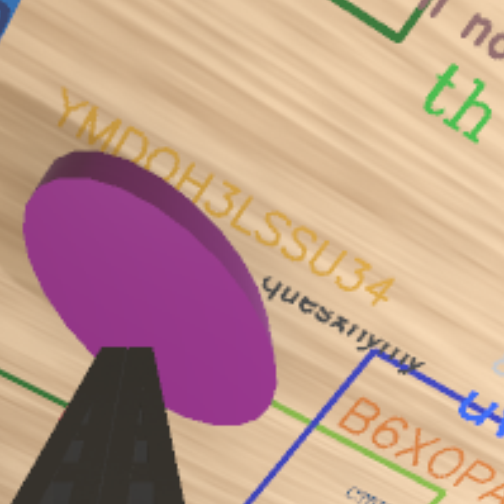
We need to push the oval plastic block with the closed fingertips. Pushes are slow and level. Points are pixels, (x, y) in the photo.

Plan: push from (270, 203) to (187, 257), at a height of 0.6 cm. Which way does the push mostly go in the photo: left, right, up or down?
left

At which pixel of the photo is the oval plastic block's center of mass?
(157, 289)

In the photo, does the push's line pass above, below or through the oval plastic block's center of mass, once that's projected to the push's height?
Through it

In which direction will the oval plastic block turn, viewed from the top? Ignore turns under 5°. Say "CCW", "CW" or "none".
none
